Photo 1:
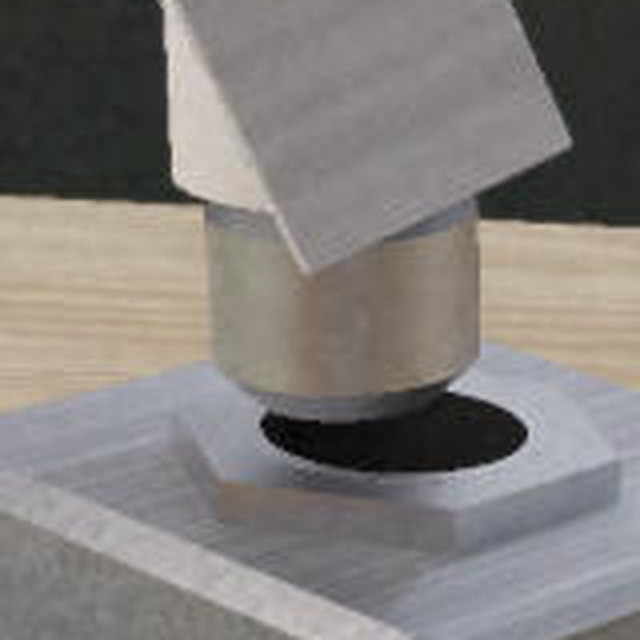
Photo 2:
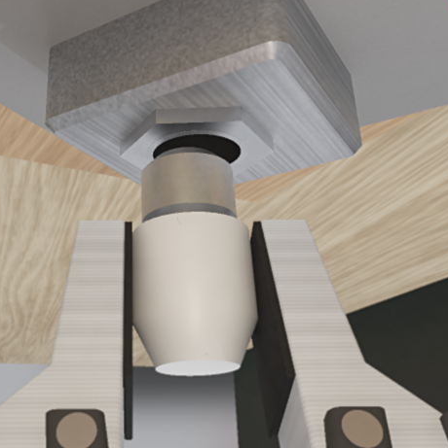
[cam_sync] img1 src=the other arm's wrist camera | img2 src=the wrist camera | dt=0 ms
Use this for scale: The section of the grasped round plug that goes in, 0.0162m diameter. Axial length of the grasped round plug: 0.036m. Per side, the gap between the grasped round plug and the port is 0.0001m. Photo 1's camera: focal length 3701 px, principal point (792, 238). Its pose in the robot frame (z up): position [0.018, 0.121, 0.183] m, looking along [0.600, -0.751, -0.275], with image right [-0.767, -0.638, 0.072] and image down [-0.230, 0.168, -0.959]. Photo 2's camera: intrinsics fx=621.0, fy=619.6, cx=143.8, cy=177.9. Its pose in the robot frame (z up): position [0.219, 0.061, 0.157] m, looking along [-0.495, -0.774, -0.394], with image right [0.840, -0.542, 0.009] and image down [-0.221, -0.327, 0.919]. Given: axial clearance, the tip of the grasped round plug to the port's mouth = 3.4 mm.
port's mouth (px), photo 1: (394, 429)
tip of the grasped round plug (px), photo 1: (347, 390)
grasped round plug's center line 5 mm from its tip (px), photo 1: (344, 311)
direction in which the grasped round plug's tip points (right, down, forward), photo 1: [-0.01, 0.96, 0.28]
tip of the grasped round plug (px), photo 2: (185, 162)
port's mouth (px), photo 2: (196, 154)
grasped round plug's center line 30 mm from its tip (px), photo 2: (195, 330)
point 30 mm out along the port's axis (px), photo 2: (204, 315)
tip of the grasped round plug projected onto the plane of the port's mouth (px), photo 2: (185, 145)
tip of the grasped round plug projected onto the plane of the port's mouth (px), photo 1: (345, 443)

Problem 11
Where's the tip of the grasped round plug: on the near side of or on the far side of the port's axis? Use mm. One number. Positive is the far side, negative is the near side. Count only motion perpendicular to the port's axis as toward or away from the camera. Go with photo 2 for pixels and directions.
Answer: -3.7

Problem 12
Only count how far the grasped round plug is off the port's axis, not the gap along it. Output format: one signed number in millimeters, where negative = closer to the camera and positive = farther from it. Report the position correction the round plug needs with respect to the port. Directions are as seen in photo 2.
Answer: 3.7

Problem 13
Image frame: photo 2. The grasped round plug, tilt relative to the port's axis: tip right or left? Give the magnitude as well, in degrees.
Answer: left, 1°

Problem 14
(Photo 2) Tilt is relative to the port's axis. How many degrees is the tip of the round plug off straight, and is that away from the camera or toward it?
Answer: 4°, away from the camera

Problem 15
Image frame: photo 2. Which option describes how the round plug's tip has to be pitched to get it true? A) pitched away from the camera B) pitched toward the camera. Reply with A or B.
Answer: B

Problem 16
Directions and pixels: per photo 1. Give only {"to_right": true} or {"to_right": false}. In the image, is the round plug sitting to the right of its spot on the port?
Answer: {"to_right": false}

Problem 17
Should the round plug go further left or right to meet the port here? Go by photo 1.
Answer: right
